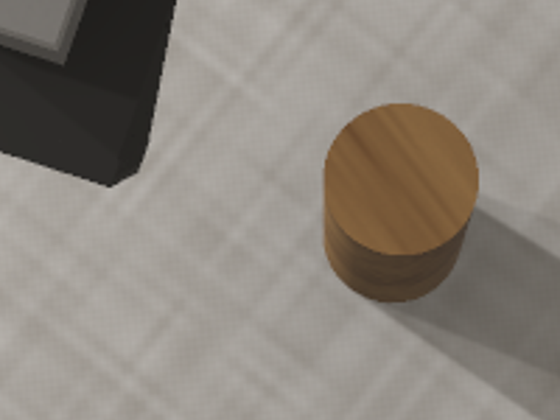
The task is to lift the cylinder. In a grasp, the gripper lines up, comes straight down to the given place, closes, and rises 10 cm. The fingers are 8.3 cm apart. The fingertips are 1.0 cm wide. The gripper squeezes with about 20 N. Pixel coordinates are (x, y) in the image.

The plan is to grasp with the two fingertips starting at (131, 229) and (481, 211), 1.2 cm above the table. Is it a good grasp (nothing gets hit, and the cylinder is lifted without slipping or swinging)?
Yes
